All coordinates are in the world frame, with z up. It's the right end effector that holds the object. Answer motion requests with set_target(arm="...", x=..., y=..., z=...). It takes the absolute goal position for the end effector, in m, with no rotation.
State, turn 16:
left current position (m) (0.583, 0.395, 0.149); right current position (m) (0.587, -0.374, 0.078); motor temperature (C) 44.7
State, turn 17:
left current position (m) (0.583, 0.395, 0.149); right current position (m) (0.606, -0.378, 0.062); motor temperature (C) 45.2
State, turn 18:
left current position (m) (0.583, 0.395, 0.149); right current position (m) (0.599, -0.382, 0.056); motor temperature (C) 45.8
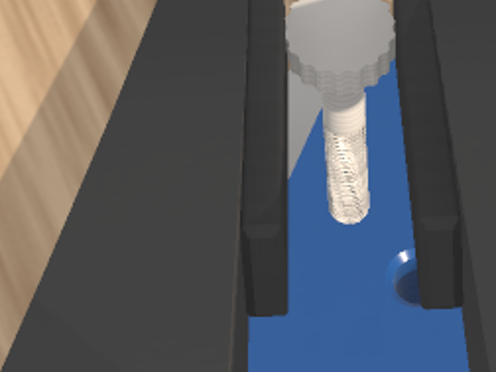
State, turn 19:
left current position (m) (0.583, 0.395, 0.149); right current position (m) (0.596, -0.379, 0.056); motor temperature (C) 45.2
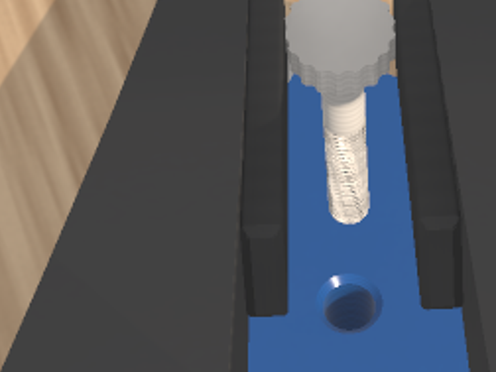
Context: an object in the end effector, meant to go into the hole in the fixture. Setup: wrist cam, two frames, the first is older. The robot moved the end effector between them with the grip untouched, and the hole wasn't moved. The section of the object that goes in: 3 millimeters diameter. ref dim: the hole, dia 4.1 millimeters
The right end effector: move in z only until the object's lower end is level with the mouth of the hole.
set_target(arm="right", x=0.596, y=-0.379, z=0.041)
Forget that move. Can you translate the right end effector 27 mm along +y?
set_target(arm="right", x=0.596, y=-0.352, z=0.056)
